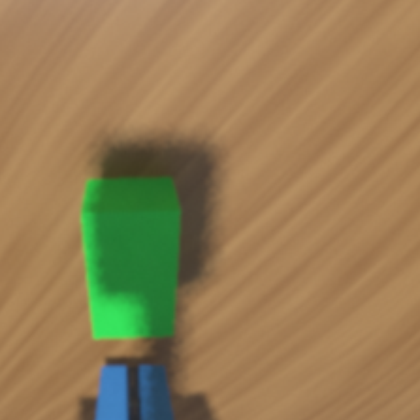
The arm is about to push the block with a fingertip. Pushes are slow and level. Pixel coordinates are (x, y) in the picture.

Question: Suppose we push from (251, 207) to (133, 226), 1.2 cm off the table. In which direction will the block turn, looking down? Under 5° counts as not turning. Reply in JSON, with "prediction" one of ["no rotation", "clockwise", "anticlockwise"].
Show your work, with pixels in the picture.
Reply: In the picture, it goes mostly left.
The center of mass is at (131, 260).
The push's line passes above the center of mass.
Pushing left, above the center of mass, turns it counterclockwise.
Answer: {"prediction": "anticlockwise"}
